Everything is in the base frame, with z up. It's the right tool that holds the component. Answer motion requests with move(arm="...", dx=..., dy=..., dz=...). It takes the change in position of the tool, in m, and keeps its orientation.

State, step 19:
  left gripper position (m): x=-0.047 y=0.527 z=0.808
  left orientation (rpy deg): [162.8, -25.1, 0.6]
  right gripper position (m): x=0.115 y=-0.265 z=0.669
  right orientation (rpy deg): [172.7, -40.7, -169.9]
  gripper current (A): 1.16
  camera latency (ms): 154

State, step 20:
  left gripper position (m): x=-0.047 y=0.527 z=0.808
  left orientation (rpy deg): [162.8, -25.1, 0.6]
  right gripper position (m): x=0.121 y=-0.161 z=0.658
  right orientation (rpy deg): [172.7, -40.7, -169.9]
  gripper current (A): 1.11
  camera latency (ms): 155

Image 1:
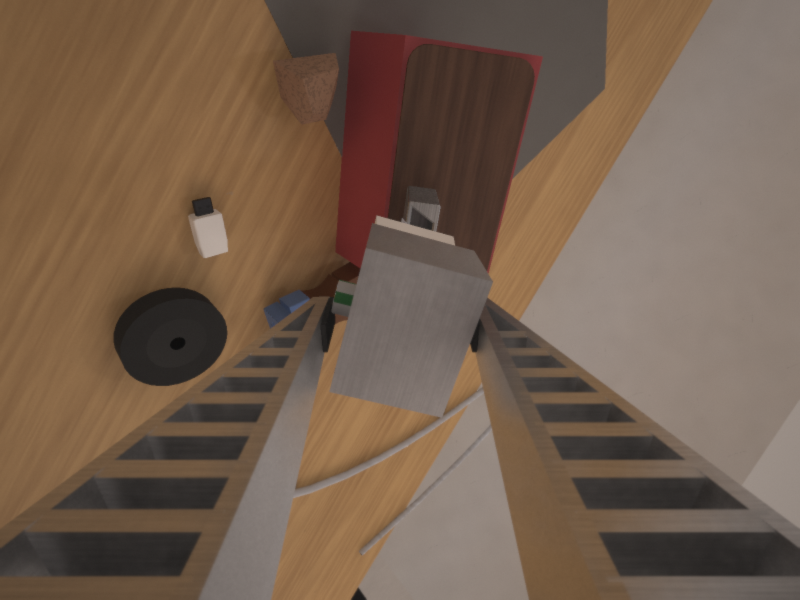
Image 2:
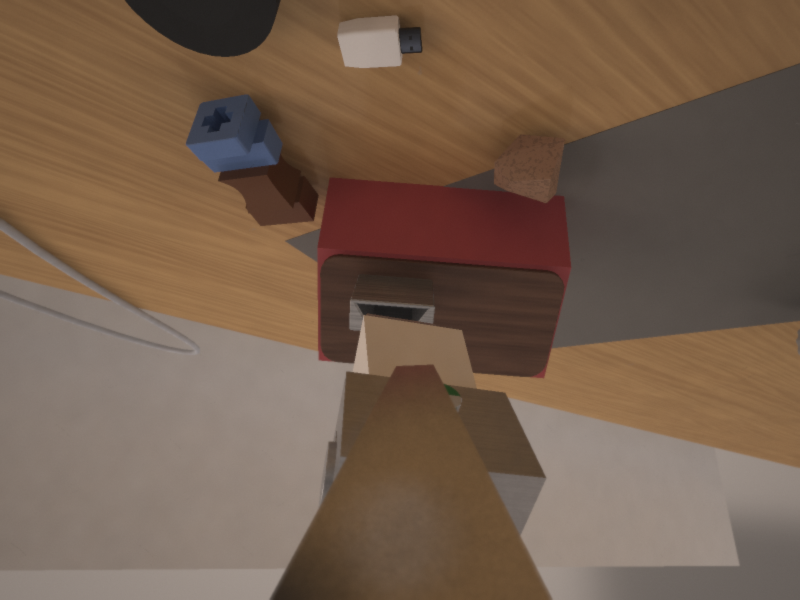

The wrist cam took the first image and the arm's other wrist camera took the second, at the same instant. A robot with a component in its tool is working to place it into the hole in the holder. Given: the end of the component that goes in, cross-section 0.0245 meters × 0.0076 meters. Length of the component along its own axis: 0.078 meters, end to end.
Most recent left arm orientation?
[162.8, -25.1, 0.6]
